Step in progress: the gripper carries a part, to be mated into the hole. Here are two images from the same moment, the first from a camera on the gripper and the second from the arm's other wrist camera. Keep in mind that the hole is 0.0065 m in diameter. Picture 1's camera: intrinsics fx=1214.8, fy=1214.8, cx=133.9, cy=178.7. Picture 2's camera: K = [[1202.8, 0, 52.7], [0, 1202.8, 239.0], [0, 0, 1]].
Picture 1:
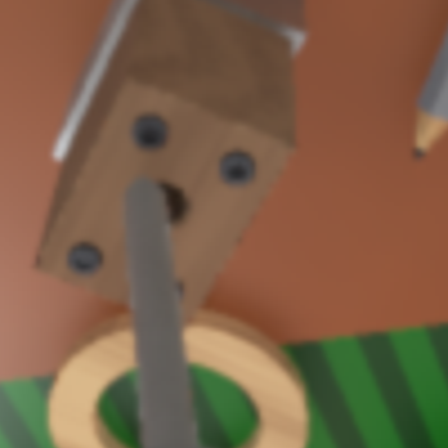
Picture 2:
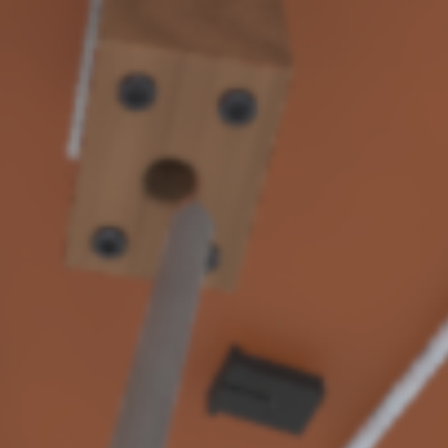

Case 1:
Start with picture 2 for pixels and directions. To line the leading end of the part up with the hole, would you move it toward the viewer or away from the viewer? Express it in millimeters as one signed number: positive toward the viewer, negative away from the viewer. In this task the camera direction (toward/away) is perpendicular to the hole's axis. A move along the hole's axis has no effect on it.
3
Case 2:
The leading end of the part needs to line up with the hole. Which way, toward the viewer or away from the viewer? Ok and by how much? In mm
3 mm toward
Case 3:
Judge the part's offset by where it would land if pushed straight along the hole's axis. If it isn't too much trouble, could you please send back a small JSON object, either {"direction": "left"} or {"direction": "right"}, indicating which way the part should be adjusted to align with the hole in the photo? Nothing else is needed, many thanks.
{"direction": "left"}
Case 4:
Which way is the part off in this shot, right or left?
It's off to the right.
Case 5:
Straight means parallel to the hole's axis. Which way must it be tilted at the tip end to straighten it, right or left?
left
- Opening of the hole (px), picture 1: [162, 206]
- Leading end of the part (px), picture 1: [142, 184]
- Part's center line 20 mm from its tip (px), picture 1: [152, 283]
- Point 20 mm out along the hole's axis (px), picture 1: [149, 303]
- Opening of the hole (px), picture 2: [169, 183]
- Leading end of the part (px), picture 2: [195, 210]
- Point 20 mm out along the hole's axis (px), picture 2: [167, 279]
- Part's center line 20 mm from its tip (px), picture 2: [170, 311]
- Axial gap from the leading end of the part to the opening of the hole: 1 mm
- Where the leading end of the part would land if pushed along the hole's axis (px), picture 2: [195, 205]
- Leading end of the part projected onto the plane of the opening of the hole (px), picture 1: [143, 179]
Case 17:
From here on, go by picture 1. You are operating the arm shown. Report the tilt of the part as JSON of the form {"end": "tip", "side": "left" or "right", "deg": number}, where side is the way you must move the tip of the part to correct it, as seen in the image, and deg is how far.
{"end": "tip", "side": "right", "deg": 8}
